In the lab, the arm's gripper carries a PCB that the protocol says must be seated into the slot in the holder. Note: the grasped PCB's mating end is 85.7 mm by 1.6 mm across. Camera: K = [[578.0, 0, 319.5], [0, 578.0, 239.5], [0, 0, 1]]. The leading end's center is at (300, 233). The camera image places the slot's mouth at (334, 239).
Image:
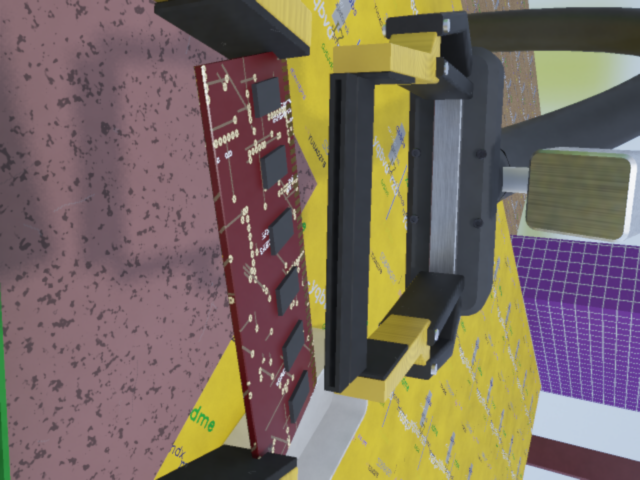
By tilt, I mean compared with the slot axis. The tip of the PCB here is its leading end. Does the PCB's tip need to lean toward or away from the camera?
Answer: It needs to lean toward the camera.

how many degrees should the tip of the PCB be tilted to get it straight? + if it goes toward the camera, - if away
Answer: +3.8°

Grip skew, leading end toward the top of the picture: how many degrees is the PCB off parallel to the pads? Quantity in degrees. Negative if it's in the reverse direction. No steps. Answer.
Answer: 23.4

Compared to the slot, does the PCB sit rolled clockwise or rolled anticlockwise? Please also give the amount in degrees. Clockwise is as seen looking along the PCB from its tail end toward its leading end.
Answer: anticlockwise, 1.2 degrees

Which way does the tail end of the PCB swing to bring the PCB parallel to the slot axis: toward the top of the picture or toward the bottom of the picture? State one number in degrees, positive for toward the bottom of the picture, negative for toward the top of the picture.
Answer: -15.2

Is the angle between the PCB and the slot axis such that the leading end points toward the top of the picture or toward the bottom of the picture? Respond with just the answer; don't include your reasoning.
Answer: up

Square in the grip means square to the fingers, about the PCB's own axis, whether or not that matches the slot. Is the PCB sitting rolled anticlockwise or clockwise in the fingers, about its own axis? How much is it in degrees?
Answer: anticlockwise, 0.1 degrees

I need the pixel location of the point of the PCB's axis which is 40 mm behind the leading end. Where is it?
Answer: (237, 311)

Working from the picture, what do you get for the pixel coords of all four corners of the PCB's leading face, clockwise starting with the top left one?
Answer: (280, 59), (287, 58), (316, 376), (311, 376)

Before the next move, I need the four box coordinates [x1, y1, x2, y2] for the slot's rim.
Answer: [328, 85, 341, 381]

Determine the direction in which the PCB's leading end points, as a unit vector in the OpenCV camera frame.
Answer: [0.25, -0.36, 0.90]

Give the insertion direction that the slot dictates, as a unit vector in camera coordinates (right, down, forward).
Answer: [0.40, -0.13, 0.91]

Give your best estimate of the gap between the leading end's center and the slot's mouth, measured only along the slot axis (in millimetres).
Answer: 21.1 mm

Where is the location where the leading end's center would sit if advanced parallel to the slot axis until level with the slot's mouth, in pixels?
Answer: (333, 224)

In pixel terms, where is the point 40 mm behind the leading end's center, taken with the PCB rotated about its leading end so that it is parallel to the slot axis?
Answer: (204, 260)

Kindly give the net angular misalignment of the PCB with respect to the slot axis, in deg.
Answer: 15.6 degrees
